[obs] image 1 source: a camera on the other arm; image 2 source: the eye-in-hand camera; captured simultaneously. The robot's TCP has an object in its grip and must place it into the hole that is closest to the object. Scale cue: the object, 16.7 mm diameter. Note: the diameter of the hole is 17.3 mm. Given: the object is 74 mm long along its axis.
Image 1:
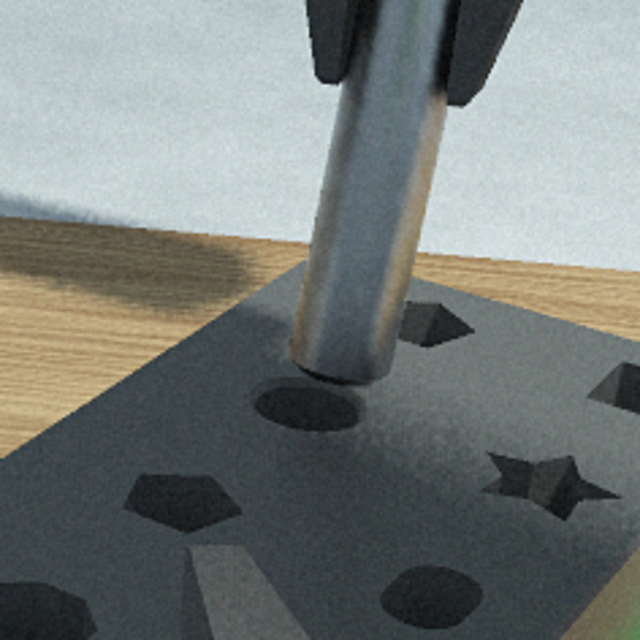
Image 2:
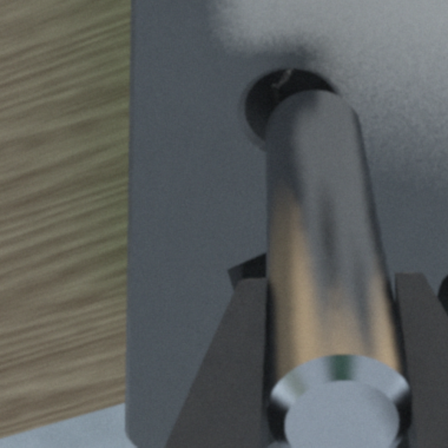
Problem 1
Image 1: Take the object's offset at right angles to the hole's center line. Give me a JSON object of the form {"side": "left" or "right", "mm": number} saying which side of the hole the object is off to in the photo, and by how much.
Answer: {"side": "right", "mm": 3.9}

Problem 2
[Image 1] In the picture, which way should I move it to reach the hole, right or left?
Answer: left

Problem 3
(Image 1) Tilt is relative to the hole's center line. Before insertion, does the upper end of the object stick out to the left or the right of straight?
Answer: right

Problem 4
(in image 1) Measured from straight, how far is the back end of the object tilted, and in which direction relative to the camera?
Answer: 6°, away from the camera

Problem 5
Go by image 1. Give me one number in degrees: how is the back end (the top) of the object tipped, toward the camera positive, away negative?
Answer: -6°
